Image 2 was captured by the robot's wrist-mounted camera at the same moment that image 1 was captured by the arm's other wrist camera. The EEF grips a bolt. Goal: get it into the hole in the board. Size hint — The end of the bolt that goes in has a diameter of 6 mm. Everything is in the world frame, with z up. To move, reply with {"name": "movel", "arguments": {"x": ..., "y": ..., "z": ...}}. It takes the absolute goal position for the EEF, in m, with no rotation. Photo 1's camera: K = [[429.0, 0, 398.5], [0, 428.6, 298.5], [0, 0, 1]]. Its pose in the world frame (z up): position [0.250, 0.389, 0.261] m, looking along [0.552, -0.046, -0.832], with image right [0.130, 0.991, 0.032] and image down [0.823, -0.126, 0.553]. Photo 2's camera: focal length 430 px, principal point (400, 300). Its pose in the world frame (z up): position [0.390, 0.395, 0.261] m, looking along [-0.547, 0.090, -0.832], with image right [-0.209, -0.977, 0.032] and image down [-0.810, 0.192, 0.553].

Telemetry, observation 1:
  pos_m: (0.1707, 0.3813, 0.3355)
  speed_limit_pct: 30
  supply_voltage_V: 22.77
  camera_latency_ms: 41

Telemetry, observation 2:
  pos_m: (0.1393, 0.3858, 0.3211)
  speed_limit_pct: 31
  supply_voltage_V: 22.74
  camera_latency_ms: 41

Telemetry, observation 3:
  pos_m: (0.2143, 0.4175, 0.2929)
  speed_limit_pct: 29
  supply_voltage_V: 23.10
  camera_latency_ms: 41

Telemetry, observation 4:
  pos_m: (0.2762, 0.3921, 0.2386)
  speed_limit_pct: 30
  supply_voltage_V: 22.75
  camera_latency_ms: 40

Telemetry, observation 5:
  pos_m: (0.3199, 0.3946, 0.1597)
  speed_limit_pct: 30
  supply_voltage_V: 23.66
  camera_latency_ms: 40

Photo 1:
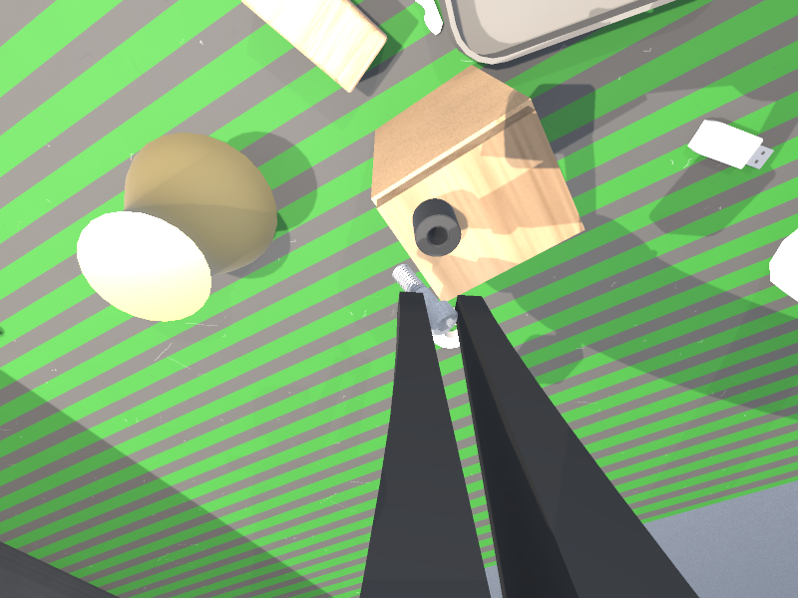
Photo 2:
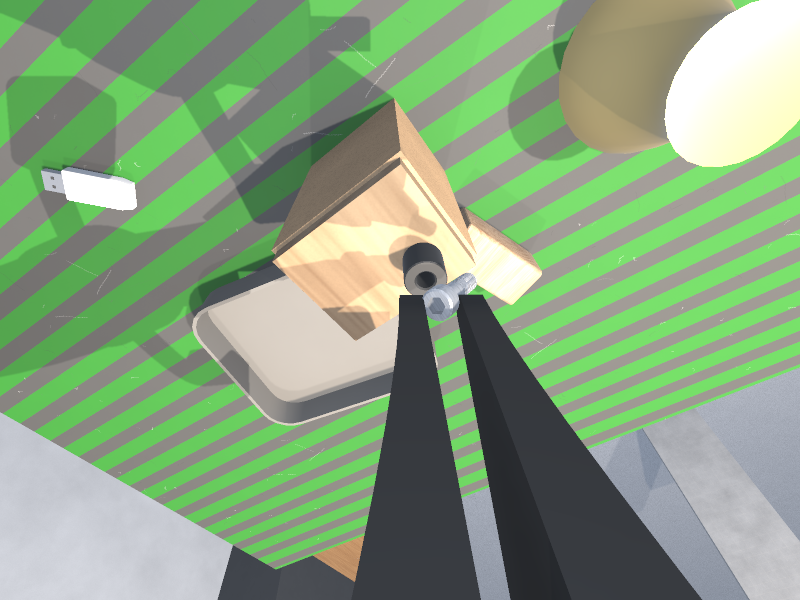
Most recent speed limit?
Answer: 30%

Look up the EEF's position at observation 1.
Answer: (0.1707, 0.3813, 0.3355)

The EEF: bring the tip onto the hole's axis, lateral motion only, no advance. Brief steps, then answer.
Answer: Now at (0.3199, 0.3946, 0.1597)
Move by (-0.0041, 0.0135, 0.0000)
x: 0.3199 - 0.0041 = 0.3158
y: 0.3946 + 0.0135 = 0.4081
z: 0.1597 + 0.0000 = 0.1597
Answer: {"name": "movel", "arguments": {"x": 0.3158, "y": 0.4081, "z": 0.1597}}

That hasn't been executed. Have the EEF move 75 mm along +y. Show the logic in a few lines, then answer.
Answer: Now at (0.3199, 0.3946, 0.1597)
Move by (0.0000, 0.0750, 0.0000)
x: 0.3199 + 0.0000 = 0.3199
y: 0.3946 + 0.0750 = 0.4696
z: 0.1597 + 0.0000 = 0.1597
Answer: {"name": "movel", "arguments": {"x": 0.3199, "y": 0.4696, "z": 0.1597}}
